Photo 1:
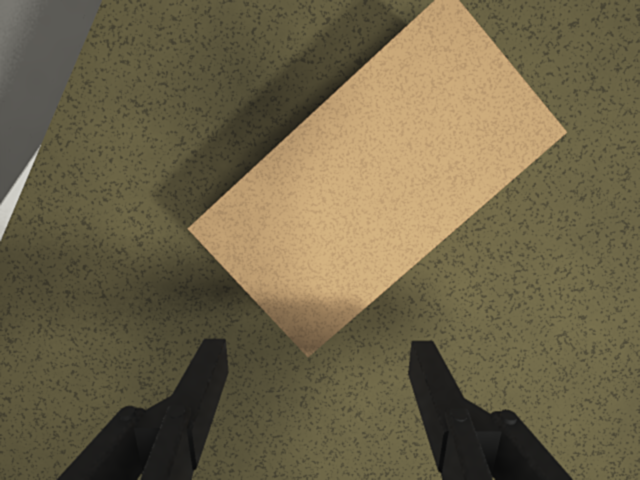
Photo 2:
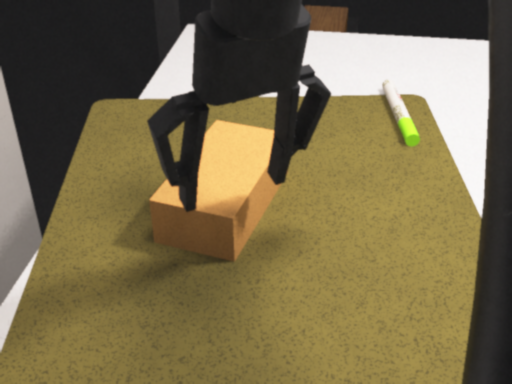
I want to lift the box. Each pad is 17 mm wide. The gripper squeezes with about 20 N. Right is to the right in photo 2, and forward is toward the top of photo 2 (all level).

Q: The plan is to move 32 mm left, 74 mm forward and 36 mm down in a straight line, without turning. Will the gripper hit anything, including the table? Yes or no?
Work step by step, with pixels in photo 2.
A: Path of the gripper's tip: (232, 190) to (202, 177)
Height above the table: 72 mm to 36 mm
After 51 mm, a finger hits the box at (260, 176).
Answer: Yes
